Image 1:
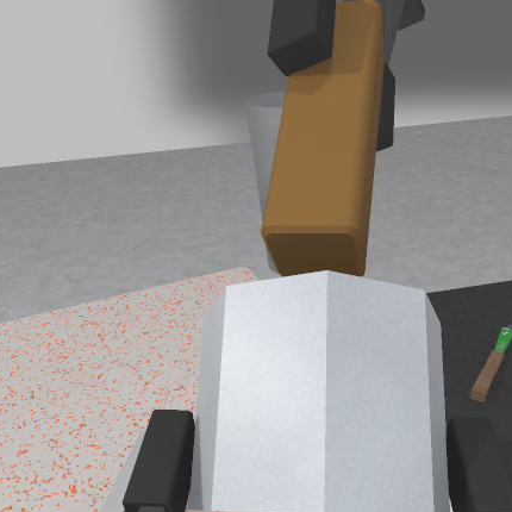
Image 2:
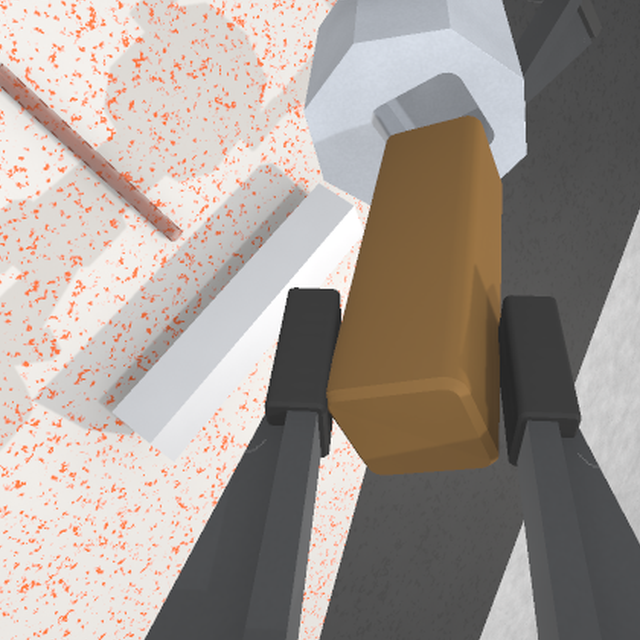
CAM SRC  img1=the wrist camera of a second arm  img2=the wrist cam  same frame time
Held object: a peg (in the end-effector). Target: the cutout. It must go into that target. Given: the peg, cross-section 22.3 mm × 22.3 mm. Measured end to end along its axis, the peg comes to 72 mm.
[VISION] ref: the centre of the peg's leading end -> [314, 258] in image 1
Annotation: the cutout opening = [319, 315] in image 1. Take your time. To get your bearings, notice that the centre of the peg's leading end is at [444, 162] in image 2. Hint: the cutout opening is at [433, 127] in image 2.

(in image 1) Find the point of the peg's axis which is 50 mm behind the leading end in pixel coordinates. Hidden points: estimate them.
[335, 97]
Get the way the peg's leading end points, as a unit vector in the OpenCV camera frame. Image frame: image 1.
[-0.12, 0.93, -0.35]
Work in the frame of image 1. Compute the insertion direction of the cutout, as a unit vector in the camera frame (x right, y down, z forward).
[-0.03, 0.96, -0.27]
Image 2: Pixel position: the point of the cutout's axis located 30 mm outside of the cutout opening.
[439, 207]
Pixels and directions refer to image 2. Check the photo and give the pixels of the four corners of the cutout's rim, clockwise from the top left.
[364, 114], [453, 66], [500, 141], [415, 181]
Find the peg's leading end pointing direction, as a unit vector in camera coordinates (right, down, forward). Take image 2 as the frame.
[0.14, -0.64, 0.75]
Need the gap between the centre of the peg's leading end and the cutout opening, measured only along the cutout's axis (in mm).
13.6 mm
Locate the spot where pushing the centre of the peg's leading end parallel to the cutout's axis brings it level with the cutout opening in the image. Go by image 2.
[441, 129]
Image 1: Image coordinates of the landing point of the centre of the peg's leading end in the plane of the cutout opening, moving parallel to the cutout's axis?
[313, 312]
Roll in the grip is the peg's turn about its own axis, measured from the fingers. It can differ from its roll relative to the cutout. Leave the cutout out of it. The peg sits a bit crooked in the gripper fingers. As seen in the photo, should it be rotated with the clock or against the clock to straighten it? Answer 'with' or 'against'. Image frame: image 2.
with
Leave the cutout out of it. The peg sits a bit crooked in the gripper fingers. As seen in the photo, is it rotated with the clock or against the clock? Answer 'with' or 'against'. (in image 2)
against
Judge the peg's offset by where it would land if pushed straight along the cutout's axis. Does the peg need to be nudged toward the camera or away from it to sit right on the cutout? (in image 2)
Toward it
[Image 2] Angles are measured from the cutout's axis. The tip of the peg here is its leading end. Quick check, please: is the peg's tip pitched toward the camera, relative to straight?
No
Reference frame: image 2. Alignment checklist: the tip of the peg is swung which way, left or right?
right
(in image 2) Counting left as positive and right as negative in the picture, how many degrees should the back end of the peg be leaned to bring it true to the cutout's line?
-7°
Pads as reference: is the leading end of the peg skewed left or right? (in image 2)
Right
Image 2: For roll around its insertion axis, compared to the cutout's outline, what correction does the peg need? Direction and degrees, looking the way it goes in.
Counterclockwise 11°
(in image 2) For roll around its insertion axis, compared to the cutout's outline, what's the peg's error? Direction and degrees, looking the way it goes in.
Clockwise 11°
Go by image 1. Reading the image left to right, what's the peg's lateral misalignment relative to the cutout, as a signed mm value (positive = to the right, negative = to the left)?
-1.4 mm
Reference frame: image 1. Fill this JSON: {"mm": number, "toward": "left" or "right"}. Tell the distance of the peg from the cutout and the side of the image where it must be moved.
{"mm": 1.4, "toward": "right"}
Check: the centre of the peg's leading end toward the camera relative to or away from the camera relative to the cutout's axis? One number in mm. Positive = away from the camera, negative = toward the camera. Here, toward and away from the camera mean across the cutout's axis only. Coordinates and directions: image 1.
-1.7
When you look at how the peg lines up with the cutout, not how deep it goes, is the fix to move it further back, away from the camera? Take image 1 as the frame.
Yes
